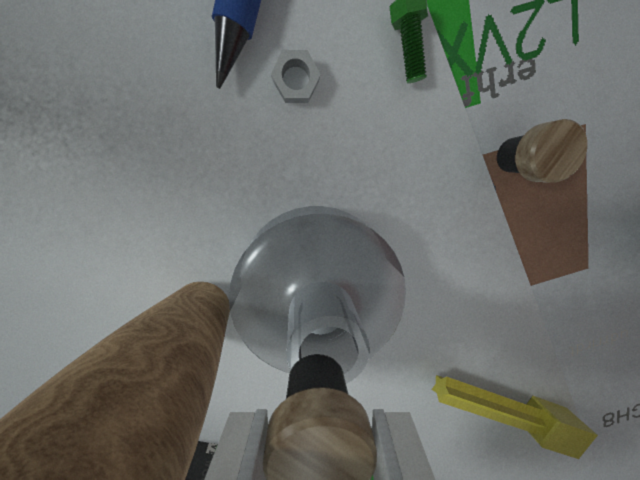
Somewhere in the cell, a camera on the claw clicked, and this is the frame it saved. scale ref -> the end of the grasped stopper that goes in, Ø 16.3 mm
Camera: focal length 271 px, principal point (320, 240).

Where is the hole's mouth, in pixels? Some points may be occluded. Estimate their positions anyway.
(328, 353)
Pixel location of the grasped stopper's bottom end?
(316, 377)
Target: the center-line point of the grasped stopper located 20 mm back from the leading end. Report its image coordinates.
(320, 449)
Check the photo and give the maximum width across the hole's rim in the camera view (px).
60 px
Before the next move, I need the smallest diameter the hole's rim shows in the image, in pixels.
51 px
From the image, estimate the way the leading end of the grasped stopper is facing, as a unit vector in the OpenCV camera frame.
[-0.05, -0.26, 0.96]
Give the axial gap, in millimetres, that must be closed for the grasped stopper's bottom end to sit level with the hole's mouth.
3.2 mm
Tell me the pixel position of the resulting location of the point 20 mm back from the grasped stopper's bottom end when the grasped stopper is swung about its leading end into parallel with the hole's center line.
(322, 448)
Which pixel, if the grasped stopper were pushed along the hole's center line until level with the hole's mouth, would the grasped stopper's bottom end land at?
(315, 369)
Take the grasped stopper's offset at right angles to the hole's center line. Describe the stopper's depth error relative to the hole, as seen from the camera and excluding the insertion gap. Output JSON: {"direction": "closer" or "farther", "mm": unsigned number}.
{"direction": "farther", "mm": 4.6}
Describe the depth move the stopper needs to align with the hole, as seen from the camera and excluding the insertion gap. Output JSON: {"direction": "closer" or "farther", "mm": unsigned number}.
{"direction": "closer", "mm": 4.6}
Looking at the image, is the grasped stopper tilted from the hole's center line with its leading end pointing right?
yes
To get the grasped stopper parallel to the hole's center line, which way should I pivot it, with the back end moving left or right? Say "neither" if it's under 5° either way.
neither
